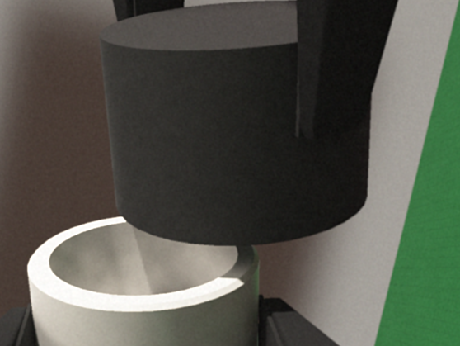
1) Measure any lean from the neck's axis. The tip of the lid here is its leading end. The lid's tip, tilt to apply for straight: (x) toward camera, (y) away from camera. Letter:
x
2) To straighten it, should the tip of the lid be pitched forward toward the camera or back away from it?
The tip should be pitched forward toward the camera.
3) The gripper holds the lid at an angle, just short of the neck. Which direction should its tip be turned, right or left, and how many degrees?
Left, 2 degrees
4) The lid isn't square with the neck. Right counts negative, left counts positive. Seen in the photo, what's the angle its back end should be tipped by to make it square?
-2°
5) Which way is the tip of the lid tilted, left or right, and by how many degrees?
Right, 2 degrees
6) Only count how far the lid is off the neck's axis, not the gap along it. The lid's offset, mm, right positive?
17.1 mm
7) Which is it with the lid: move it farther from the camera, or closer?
Move it closer to the camera, 10.5 mm.
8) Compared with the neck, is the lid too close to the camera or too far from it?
Too far
